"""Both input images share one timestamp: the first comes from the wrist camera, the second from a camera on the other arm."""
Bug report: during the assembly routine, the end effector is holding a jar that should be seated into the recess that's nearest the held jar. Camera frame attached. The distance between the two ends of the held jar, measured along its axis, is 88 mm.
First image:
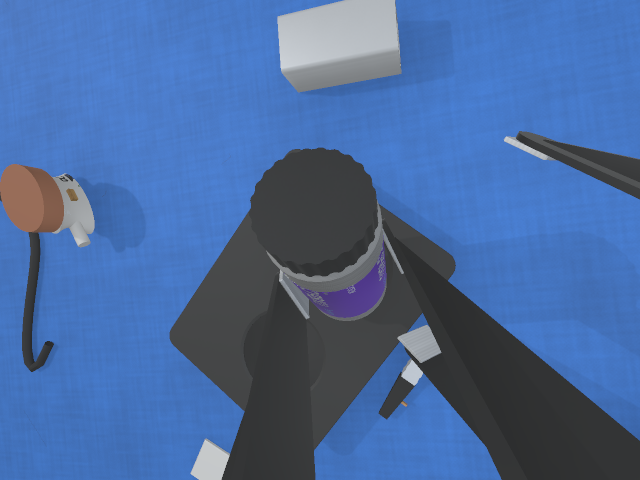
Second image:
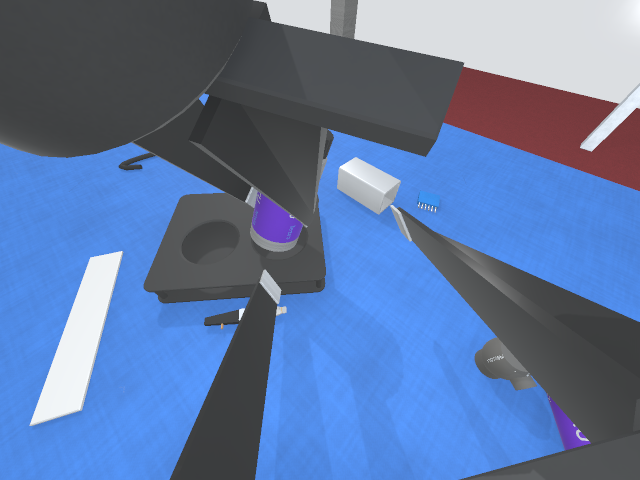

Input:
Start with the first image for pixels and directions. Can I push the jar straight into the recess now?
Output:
Not yet. Swing the jar's rear end 4° left and 21° down in the image, pivoting on its leading end. Shift the jar 3.0 mm left and 6.7 mm up in the image. Then push it straight in.
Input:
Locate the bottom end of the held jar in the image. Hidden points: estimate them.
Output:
(347, 282)
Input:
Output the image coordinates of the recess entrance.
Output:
(344, 267)
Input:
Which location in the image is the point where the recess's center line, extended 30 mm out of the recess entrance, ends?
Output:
(331, 272)
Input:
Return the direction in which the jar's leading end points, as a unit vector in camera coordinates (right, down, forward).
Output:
[0.18, 0.35, 0.92]
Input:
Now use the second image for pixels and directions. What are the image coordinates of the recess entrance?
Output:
(279, 236)
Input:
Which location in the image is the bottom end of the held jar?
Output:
(273, 236)
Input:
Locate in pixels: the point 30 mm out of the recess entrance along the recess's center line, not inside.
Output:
(275, 211)
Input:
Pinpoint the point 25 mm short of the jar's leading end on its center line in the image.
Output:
(280, 212)
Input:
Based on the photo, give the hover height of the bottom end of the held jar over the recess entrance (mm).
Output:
8.7 mm
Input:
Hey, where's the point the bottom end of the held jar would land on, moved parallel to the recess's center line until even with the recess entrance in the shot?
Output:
(275, 242)
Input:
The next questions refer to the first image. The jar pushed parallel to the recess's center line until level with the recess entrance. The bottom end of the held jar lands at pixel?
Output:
(350, 280)
